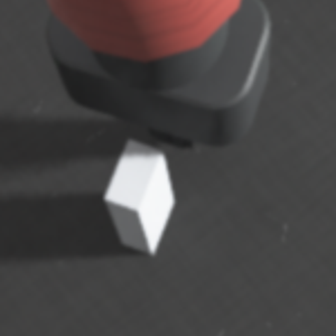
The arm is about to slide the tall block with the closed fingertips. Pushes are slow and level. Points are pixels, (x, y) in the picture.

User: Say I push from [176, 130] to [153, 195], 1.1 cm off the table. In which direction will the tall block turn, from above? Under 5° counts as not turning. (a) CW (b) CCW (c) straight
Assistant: c
